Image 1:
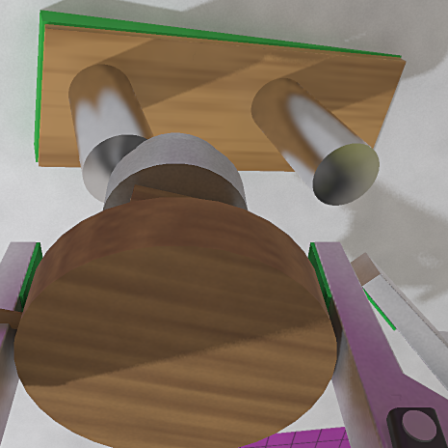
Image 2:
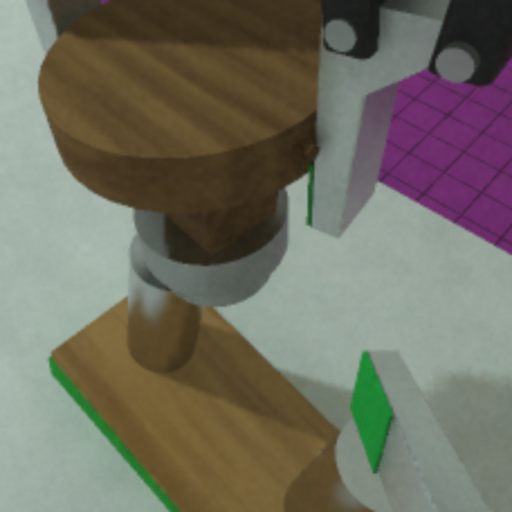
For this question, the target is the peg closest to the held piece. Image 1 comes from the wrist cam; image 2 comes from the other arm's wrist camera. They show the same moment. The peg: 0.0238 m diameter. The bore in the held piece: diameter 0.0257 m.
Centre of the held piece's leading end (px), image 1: x=175, y=177
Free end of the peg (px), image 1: x=124, y=171
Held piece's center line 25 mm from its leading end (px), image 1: x=175, y=236
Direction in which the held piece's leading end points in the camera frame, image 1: [0.00, -0.53, 0.85]
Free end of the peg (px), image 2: x=172, y=253
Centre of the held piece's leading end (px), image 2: x=216, y=261
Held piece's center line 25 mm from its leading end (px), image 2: x=207, y=192
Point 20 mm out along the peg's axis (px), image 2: x=178, y=209
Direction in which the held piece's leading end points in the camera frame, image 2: [0.16, 0.64, 0.75]
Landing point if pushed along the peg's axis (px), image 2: x=213, y=277
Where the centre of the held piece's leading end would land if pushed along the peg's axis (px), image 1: x=168, y=162

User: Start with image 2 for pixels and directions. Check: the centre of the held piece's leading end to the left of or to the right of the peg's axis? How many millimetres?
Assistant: 12.0 mm right

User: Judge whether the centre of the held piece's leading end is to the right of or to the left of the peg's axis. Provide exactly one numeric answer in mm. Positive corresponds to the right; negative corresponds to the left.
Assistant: +12.0

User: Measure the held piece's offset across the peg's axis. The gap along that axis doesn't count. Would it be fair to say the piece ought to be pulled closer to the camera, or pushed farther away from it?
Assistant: pushed

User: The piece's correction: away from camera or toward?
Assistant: Away from the camera.

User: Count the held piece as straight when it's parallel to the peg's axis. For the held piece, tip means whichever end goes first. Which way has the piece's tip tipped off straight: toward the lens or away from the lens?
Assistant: Toward the lens, by 5°.

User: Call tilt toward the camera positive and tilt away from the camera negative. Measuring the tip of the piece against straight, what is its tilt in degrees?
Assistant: +5°

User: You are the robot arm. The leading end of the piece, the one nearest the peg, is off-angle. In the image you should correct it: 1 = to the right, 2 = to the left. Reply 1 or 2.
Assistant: 2
